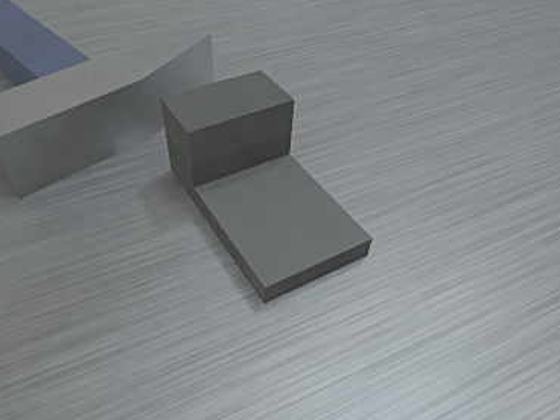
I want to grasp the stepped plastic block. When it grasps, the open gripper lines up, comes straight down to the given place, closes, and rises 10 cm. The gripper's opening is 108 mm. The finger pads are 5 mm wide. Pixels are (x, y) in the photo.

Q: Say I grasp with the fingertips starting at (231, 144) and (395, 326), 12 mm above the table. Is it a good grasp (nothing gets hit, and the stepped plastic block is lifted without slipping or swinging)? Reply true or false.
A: false
